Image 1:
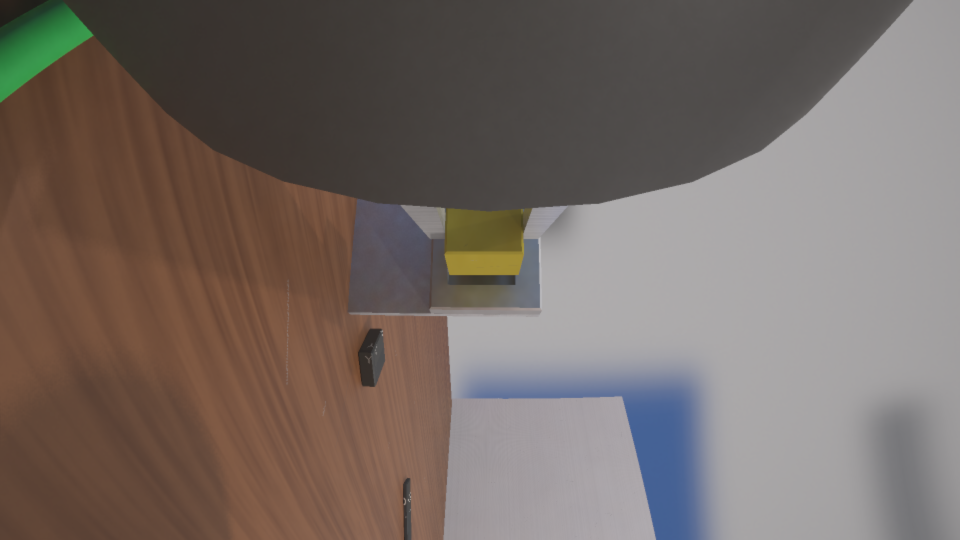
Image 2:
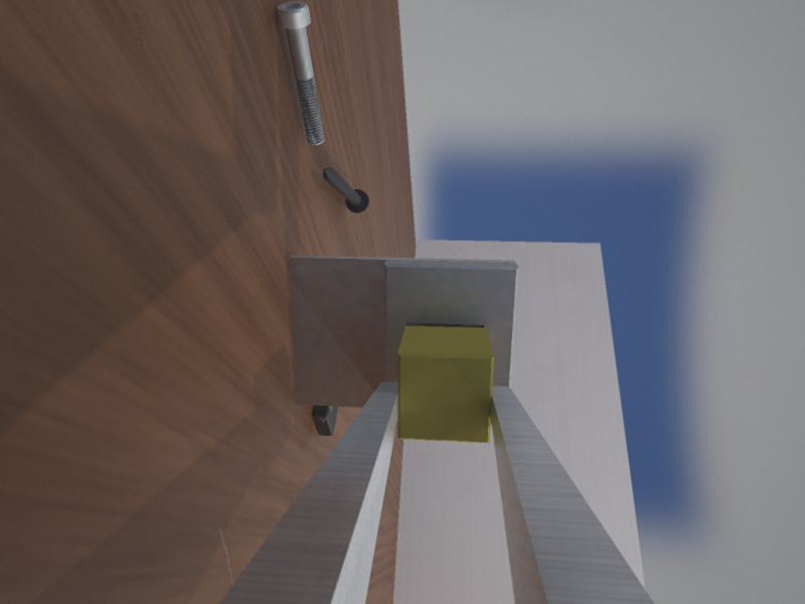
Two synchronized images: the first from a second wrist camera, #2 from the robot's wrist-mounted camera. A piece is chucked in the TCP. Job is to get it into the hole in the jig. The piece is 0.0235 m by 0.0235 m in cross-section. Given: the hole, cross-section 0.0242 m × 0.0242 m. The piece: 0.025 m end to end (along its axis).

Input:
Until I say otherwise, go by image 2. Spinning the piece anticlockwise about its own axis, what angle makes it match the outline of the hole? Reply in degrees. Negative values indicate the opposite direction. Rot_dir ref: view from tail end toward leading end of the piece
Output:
0
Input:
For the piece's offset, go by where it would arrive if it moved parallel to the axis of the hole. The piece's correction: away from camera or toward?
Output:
Away from the camera.
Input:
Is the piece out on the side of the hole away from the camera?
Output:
No
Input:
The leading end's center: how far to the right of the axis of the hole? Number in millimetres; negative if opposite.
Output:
+0.8
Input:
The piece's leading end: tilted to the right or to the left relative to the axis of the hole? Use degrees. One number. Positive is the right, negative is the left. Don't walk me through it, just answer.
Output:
0
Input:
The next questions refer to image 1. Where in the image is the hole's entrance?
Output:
(481, 252)
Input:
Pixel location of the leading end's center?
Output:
(484, 243)
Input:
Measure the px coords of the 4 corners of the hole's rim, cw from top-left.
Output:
(449, 220), (514, 221), (515, 285), (447, 284)
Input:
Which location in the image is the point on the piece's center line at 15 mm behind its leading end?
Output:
(484, 227)
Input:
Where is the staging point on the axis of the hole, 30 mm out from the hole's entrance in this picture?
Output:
(481, 221)
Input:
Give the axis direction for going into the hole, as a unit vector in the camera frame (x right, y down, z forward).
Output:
[0.00, 0.26, 0.96]
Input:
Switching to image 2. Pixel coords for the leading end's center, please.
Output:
(445, 364)
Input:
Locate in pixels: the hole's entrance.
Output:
(442, 361)
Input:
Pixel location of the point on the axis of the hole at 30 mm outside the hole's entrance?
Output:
(441, 403)
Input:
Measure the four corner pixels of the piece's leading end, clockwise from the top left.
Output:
(408, 327), (484, 329), (481, 400), (408, 397)
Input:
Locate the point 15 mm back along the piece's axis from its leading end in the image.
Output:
(444, 384)
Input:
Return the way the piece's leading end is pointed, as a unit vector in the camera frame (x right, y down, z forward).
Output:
[0.09, -0.24, 0.97]
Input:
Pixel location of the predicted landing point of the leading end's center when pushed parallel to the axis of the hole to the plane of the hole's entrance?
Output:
(445, 357)
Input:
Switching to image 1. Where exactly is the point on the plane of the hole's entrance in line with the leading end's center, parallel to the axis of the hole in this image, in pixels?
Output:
(483, 248)
